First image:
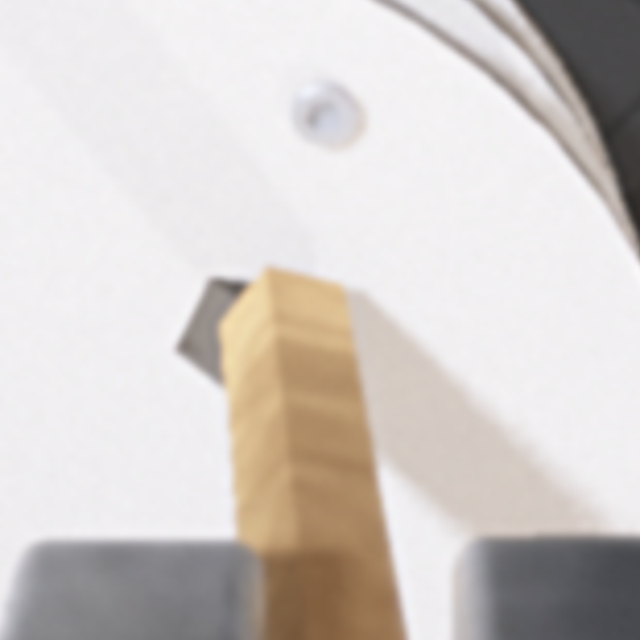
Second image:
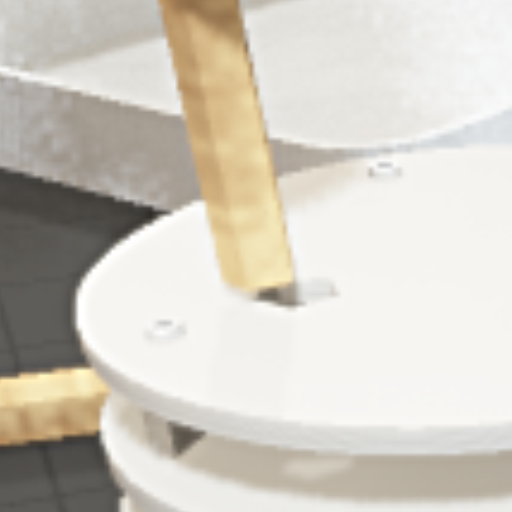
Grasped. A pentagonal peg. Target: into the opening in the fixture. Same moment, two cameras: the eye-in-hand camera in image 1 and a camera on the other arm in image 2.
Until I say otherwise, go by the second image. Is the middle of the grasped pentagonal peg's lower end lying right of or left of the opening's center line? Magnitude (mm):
3.5 mm left

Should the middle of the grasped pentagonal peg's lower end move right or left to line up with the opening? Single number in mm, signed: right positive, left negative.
+3.5

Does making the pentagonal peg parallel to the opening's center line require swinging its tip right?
No

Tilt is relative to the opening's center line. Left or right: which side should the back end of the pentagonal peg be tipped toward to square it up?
Right

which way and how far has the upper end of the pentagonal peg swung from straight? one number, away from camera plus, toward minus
+2.6°

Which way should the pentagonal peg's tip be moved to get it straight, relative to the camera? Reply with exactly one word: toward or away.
away

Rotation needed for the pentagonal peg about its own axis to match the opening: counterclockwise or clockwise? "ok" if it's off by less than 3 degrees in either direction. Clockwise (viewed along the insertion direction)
Counterclockwise
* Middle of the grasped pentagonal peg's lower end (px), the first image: [288, 318]
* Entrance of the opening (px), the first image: [248, 336]
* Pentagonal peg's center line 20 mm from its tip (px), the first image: [311, 493]
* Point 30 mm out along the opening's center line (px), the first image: [241, 615]
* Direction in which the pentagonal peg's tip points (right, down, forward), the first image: [-0.09, -0.39, 0.92]
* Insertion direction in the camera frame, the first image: [-0.03, -0.38, 0.92]
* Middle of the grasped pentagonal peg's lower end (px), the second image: [262, 279]
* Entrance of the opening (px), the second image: [297, 292]
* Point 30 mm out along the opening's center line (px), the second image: [252, 28]
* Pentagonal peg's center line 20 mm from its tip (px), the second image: [224, 103]
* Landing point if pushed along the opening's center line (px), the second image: [265, 295]
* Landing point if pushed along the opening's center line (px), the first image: [288, 304]

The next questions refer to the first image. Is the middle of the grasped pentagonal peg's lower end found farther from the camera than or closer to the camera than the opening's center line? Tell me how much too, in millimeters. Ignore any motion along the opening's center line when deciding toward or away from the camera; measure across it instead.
2.4 mm closer

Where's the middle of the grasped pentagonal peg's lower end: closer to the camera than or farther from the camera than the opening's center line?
Closer
